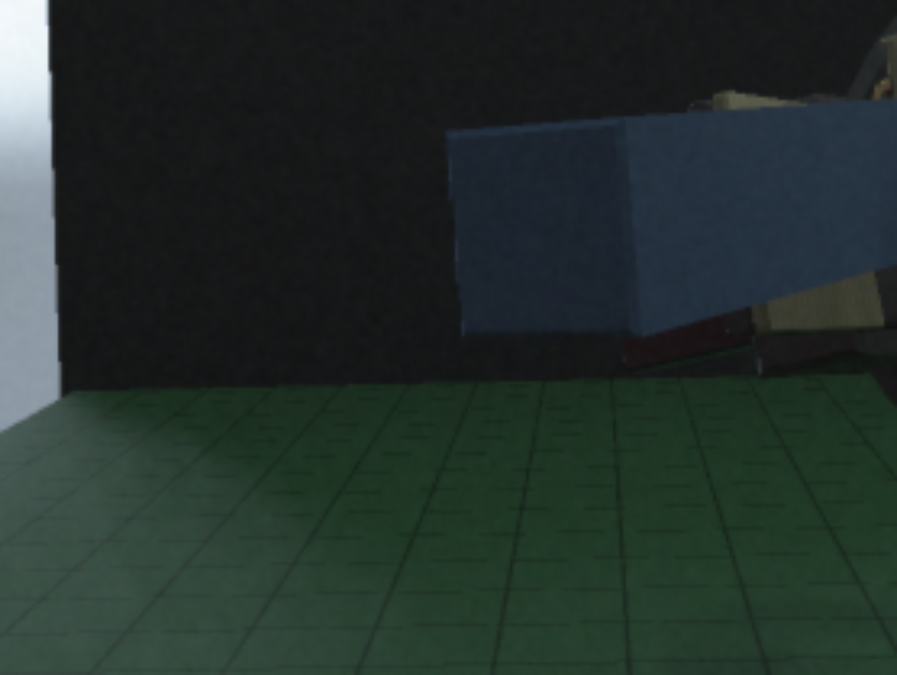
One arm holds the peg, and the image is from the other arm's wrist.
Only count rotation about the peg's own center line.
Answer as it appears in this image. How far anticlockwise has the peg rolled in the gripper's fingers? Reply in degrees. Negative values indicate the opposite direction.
-12
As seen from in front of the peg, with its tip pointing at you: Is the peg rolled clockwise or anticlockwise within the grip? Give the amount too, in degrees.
12° clockwise
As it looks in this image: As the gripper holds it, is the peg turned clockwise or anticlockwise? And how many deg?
12° clockwise
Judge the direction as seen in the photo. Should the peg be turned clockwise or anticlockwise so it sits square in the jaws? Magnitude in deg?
12° anticlockwise
